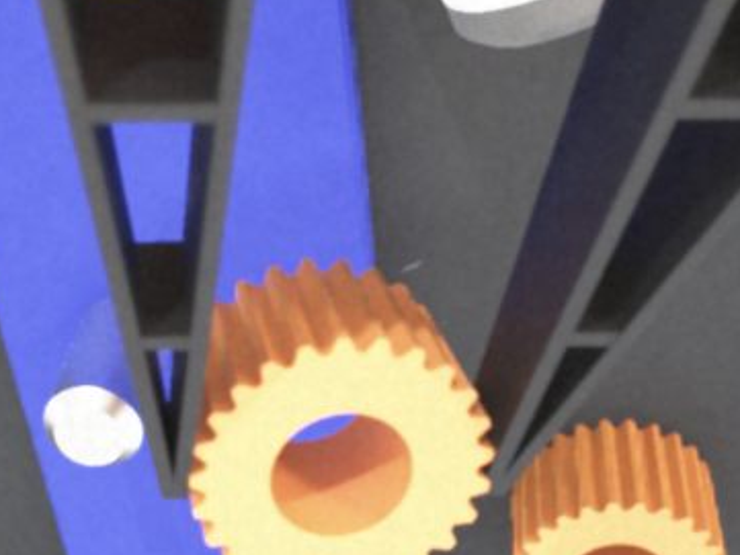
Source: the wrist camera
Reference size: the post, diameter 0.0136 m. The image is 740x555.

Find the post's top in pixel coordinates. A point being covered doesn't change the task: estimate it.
(89, 437)
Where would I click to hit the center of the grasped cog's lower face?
(306, 385)
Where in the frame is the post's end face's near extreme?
(94, 409)
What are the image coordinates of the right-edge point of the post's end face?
(123, 446)
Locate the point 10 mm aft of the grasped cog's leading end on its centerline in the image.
(323, 429)
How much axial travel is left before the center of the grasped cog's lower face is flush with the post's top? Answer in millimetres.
18.6 mm
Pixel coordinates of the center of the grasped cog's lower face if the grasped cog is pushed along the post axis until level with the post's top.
(321, 294)
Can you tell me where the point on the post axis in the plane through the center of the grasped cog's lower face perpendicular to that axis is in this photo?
(58, 527)
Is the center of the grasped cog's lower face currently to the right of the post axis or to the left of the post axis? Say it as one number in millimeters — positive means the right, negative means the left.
+23.7
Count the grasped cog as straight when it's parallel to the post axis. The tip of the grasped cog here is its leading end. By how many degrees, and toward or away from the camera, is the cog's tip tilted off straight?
12 degrees, away from the camera.
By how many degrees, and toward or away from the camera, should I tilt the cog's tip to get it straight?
12 degrees, toward the camera.
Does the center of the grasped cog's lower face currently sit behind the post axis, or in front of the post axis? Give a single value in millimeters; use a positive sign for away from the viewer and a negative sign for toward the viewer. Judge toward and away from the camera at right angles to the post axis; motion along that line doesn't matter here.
-30.4
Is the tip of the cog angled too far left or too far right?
Too far left
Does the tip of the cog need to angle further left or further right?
Further right
